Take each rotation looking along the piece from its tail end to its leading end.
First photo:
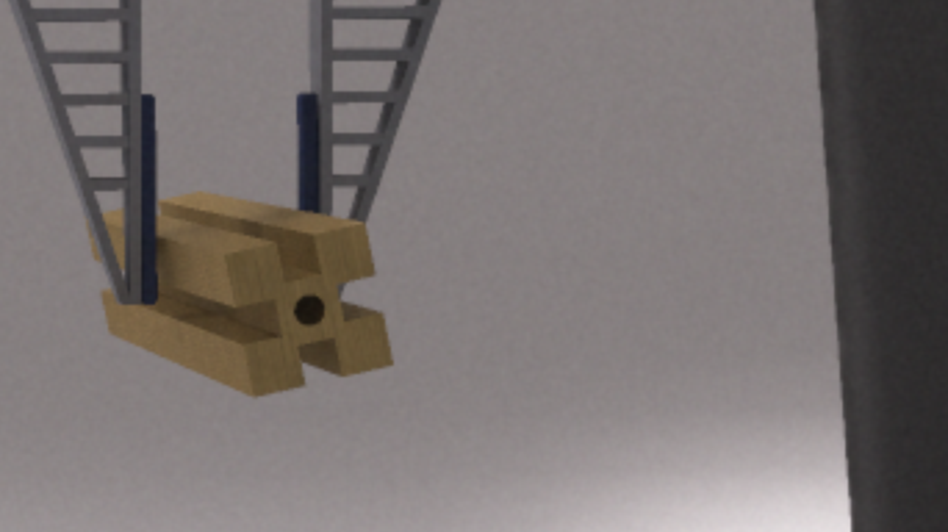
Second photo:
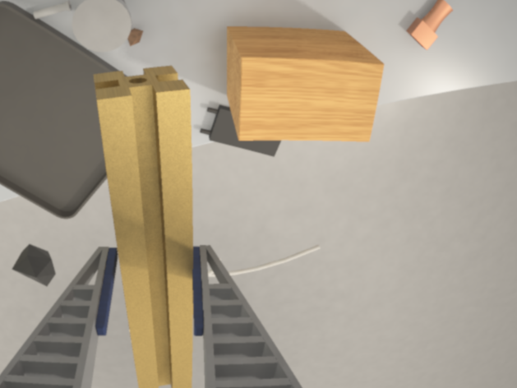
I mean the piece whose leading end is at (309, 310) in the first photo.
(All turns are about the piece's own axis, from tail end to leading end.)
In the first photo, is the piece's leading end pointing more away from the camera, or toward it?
toward
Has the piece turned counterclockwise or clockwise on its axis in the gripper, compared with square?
clockwise
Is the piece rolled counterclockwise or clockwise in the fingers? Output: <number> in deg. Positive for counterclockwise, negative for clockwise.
-12
